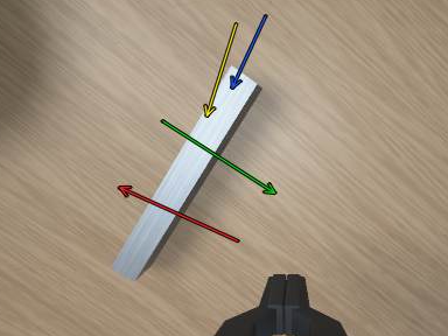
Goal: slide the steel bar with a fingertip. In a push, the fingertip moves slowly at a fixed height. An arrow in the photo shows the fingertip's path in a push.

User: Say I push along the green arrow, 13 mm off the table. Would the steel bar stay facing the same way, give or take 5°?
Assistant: No.
